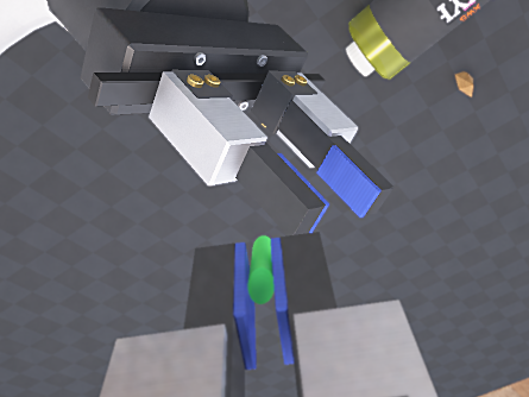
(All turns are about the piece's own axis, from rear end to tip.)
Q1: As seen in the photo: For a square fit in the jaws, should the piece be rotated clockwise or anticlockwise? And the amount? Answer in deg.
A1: 11° anticlockwise
